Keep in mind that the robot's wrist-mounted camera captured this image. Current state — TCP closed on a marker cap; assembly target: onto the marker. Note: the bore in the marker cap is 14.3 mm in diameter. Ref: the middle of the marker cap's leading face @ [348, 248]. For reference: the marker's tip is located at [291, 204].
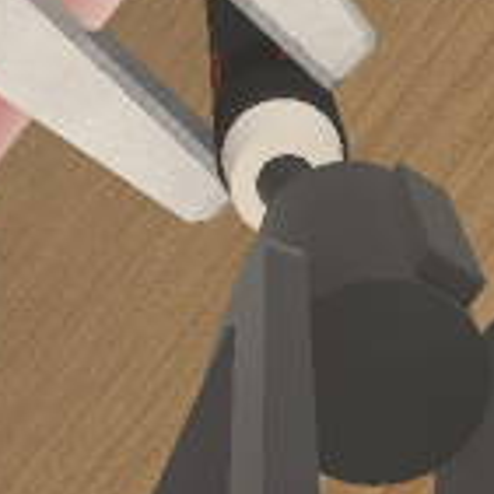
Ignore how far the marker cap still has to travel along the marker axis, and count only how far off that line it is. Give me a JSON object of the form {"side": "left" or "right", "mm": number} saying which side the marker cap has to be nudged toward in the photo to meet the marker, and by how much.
{"side": "left", "mm": 4.5}
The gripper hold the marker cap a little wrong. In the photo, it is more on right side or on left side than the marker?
Right side
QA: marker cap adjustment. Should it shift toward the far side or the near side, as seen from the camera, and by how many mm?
Near side, 1.4 mm
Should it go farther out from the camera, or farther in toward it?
Farther in toward the camera, 1.4 mm.
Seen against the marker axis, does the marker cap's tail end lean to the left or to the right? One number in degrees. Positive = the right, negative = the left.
-0.7
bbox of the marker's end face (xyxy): [271, 185, 310, 223]
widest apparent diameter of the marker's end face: 39 px
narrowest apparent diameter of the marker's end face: 37 px
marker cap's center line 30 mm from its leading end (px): [377, 372]
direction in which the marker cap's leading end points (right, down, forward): [-0.01, -0.32, 0.95]
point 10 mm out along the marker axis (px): [297, 236]
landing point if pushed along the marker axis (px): [337, 207]
